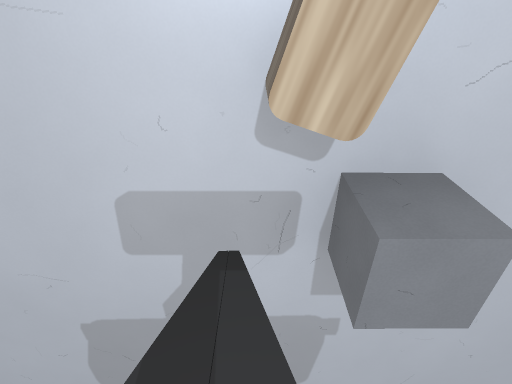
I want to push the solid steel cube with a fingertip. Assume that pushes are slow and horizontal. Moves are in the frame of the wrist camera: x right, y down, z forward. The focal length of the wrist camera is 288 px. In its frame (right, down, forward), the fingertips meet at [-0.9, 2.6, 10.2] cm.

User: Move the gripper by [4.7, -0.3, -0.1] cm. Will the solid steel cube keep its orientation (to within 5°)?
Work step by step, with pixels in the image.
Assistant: The push goes from [230, 265] to [365, 257].
In the image, it goes mostly right.
The center of mass is at [400, 245]. Projected to the push's height, it's at [406, 254].
The push's line passes through the center of mass.
Pushing right, through the center of mass, slides it with almost no turn.
Answer: Yes

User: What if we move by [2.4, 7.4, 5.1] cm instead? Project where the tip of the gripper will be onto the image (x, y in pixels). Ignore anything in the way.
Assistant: [284, 380]

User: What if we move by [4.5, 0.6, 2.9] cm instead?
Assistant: [335, 261]

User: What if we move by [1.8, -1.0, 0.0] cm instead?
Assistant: [282, 238]

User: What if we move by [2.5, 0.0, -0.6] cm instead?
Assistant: [302, 269]

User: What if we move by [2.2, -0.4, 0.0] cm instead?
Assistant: [293, 255]

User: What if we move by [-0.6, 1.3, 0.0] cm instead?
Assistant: [214, 302]
